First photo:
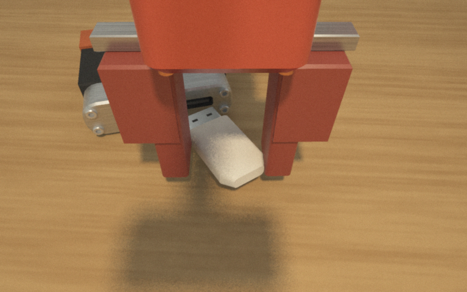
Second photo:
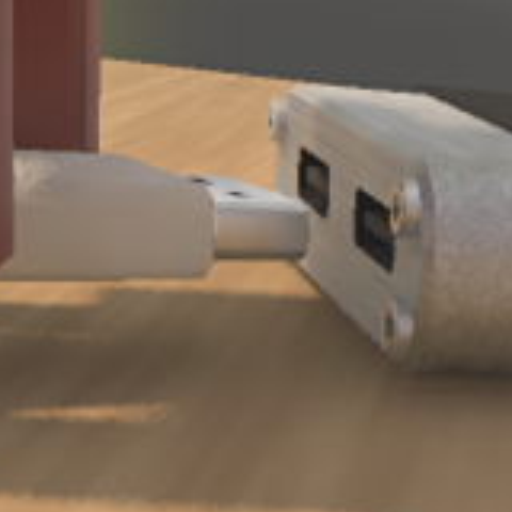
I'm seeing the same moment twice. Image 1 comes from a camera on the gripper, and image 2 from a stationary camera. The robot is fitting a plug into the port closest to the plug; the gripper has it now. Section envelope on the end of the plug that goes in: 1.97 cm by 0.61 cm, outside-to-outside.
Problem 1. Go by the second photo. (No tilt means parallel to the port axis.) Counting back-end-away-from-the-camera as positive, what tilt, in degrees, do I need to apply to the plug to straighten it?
18 degrees

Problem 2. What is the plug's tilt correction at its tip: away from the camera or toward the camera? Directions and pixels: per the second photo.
The tip needs 18° toward the camera.

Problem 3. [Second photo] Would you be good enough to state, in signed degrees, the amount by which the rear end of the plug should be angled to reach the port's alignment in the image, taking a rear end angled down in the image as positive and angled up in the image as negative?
-2°

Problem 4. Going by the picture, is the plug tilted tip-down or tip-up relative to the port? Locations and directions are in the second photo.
tip-up
